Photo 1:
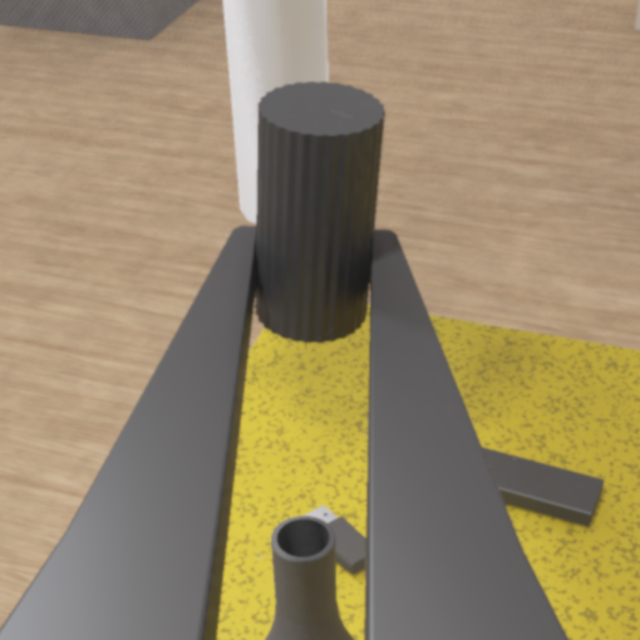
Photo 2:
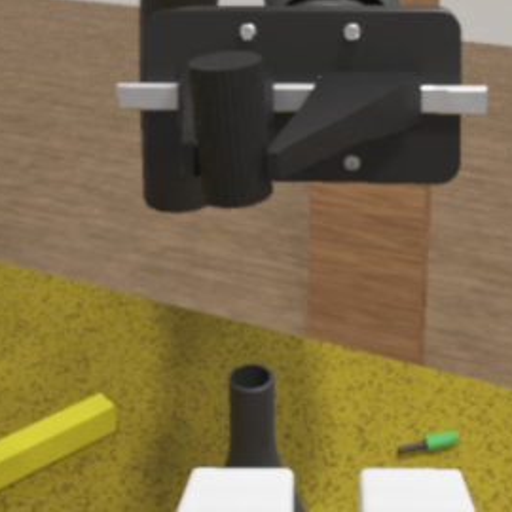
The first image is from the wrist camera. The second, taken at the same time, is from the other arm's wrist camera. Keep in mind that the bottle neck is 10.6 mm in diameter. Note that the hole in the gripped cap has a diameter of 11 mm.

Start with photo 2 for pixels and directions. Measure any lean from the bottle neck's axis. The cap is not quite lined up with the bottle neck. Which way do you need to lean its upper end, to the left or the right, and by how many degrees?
To the right, 4°
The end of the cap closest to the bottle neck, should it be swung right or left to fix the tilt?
It should be swung left.
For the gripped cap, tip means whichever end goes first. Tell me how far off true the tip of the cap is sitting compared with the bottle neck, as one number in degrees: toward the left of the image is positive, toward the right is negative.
-4°
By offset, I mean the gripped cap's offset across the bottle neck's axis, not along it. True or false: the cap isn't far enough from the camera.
False
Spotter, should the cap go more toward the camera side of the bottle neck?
Yes
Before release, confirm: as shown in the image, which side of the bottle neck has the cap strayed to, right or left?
Left
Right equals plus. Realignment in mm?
3 mm
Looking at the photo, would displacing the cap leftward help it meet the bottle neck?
No
